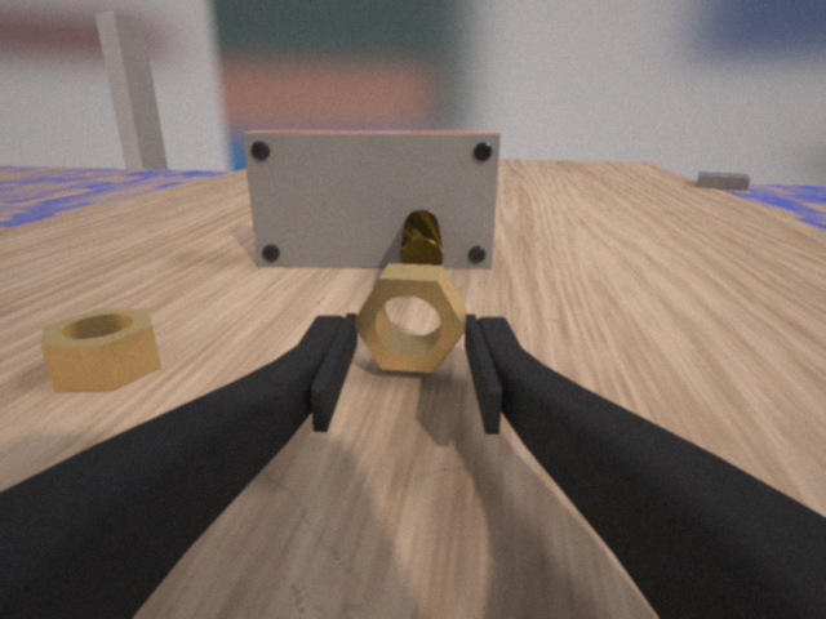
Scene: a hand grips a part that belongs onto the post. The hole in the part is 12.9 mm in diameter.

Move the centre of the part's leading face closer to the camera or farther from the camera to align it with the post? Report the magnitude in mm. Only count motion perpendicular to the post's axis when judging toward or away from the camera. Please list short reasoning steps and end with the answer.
Leading end at (415, 307), post at (421, 259)
Gap along the axis ≈ 30.0 mm
Pushed straight on, it lands at (416, 266)
Its miss has a component of 6.7 px farther from the camera
Scale that way ≈ 3.62 px/mm
Offset = 6.7 / 3.62 = 1.9 mm
Final answer: 1.9 mm closer
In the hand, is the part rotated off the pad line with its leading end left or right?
right
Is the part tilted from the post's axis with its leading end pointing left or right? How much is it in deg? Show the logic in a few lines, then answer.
Leading end at (415, 307)
10 mm back along its center line: (408, 326)
If it were straight, that would be at (414, 326)
The difference has a component of 6.7 px left
At about 5.17 px/mm, that's 6.7 / 5.17 = 1.3 mm
Its rear end leans asin(1.3 / 10) = 7° that way, so its leading end points right
Final answer: 7° right
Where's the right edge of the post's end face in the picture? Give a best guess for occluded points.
(443, 260)
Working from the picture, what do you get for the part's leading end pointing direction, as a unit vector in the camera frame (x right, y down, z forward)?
[0.15, -0.37, 0.92]
